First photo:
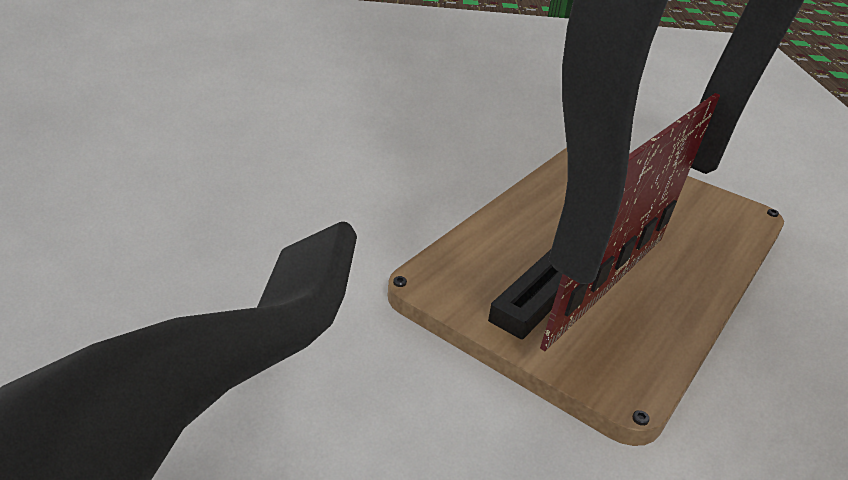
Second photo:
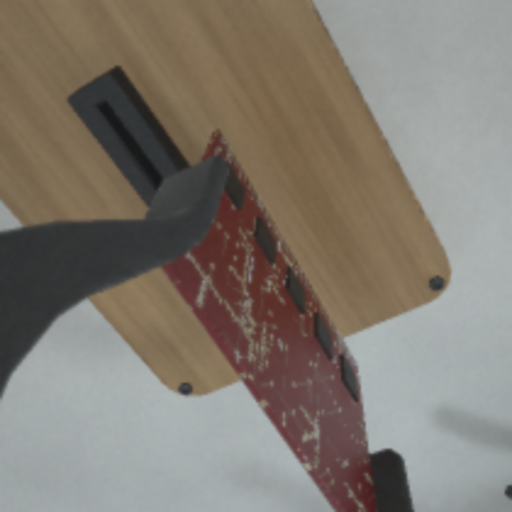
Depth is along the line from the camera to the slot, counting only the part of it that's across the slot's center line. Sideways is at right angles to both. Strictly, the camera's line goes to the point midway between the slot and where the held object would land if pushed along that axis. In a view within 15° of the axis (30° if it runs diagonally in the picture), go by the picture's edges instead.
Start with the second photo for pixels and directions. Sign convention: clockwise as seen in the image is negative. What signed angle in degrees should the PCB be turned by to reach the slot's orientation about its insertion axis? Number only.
3

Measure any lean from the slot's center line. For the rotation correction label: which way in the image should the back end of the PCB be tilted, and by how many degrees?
Left, 2°

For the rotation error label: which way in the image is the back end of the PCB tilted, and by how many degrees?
Right, 2°

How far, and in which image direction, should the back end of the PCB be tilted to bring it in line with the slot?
2° to the left

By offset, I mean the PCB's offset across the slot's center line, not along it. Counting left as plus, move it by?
24.2 mm
